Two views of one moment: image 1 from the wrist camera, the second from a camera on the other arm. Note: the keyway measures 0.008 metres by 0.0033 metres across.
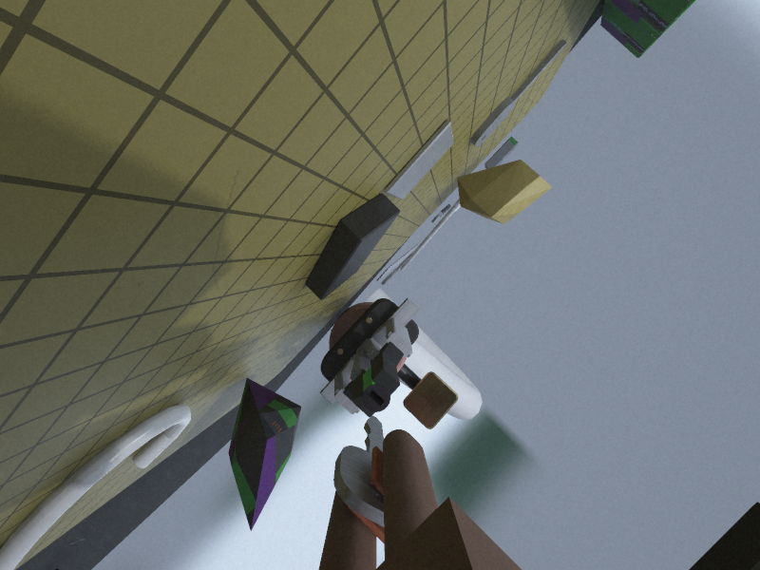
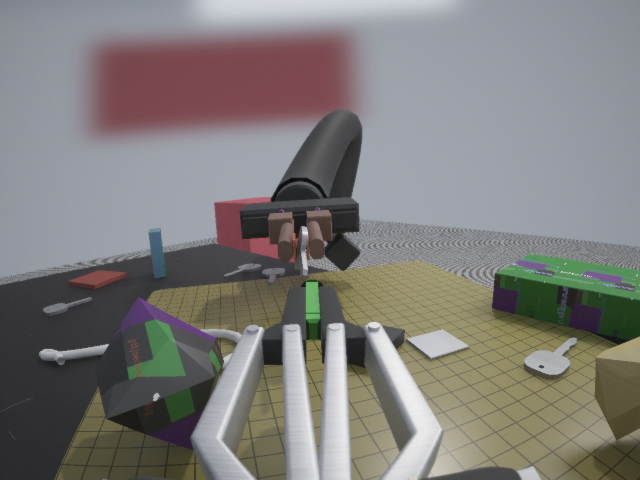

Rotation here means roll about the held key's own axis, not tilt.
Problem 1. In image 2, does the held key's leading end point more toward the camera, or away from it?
toward
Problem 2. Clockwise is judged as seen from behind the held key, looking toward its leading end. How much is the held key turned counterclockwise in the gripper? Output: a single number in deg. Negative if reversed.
14.4
